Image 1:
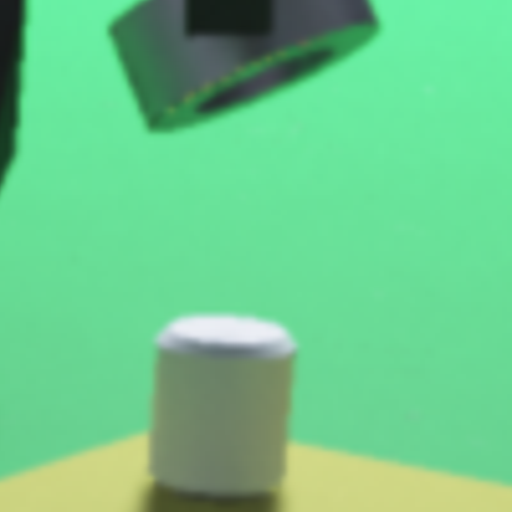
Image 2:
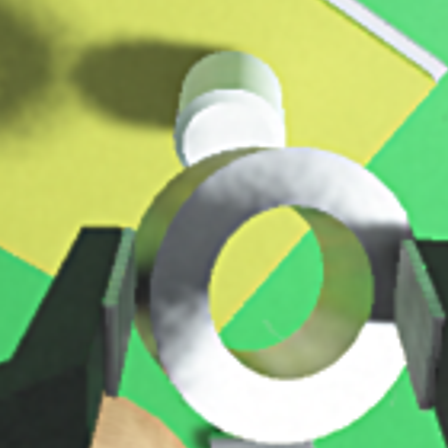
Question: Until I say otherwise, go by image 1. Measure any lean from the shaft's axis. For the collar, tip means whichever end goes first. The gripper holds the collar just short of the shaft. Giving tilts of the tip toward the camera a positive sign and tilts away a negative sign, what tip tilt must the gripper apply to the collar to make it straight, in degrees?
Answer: -18°

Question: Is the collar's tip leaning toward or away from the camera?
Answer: It's leaning toward the camera.

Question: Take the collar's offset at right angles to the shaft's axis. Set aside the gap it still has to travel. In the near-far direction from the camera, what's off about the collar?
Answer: It's too far from the camera.

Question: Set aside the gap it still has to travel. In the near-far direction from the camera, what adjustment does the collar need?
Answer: Move it nearer the camera.

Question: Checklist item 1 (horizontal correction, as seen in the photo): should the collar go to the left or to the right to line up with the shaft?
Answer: Left

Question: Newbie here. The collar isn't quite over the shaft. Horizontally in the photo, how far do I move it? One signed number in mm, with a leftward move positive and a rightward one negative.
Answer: +2.6 mm

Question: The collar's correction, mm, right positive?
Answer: -2.6 mm

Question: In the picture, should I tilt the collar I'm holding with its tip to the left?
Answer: Yes
